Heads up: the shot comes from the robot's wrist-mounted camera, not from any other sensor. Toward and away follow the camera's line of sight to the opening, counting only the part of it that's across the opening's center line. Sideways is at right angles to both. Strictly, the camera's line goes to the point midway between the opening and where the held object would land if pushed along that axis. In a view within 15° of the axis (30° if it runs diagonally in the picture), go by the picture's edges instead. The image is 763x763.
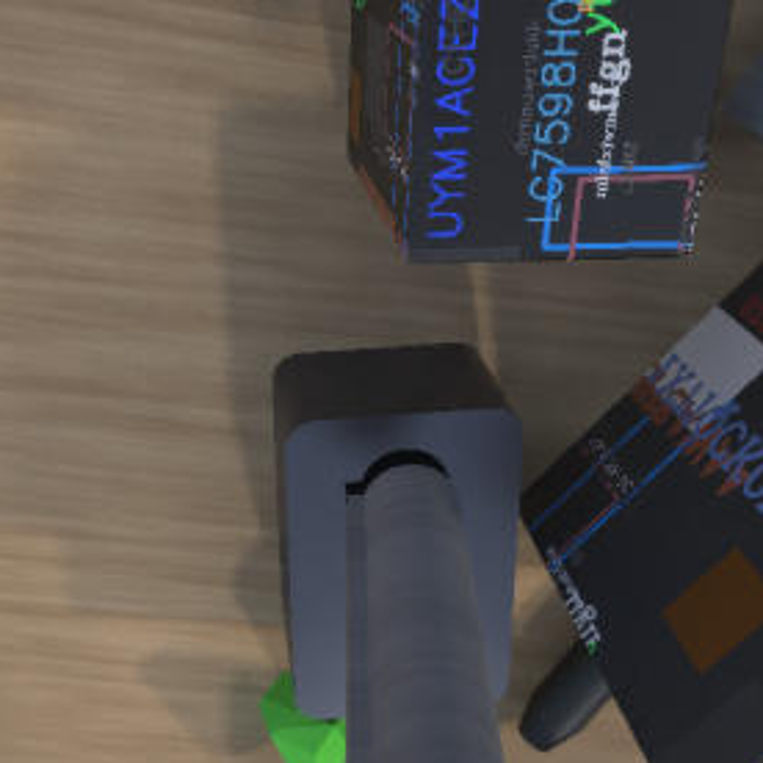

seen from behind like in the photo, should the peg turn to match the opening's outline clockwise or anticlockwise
anticlockwise
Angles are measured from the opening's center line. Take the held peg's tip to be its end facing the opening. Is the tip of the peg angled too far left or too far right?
Too far right
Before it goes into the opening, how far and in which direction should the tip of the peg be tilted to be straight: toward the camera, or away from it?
3° toward the camera
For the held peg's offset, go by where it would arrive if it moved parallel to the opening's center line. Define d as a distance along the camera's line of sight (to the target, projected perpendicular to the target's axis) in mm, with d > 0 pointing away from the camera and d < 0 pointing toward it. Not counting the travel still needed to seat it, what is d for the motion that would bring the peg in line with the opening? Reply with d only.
5.3
